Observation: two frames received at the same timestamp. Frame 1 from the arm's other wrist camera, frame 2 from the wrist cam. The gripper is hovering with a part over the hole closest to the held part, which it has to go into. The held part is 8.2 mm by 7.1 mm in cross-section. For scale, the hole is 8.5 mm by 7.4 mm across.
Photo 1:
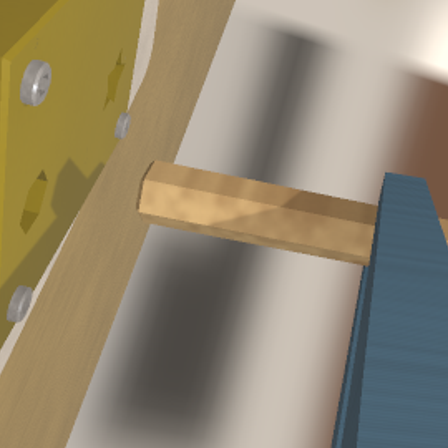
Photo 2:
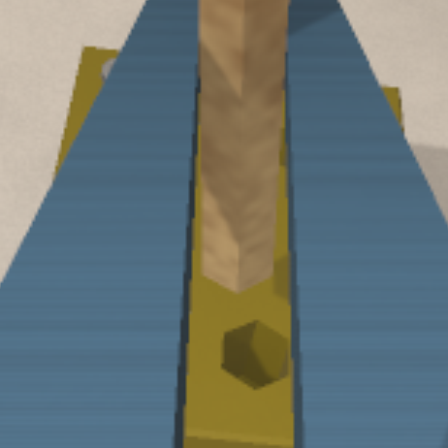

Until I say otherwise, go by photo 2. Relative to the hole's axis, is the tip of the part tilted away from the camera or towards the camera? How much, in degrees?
away, 5°

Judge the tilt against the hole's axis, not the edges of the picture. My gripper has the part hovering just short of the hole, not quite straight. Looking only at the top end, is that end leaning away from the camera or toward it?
Toward the camera.

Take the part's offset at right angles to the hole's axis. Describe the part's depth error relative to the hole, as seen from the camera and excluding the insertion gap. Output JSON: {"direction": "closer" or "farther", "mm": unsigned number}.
{"direction": "farther", "mm": 2.0}

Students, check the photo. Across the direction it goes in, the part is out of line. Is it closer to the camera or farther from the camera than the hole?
Farther

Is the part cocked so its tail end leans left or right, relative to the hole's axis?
left

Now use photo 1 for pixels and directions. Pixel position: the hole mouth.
(34, 202)

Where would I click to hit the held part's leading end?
(145, 190)

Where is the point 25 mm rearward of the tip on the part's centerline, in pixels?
(340, 229)

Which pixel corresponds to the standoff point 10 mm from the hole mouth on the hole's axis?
(118, 223)

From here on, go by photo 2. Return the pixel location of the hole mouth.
(256, 354)

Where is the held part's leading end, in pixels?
(237, 261)

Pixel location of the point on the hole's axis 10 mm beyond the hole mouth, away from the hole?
(271, 299)

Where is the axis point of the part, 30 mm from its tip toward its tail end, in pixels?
(242, 62)

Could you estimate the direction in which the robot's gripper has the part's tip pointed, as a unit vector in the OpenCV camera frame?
[-0.04, 0.75, 0.66]

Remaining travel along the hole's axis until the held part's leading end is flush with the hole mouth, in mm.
12.0 mm

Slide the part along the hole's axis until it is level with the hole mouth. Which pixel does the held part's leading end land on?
(222, 327)

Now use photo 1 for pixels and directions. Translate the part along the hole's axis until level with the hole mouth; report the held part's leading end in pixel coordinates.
(45, 164)

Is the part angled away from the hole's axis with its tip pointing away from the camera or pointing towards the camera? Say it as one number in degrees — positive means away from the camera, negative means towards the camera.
8

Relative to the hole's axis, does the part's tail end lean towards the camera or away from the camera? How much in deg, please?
towards, 8°
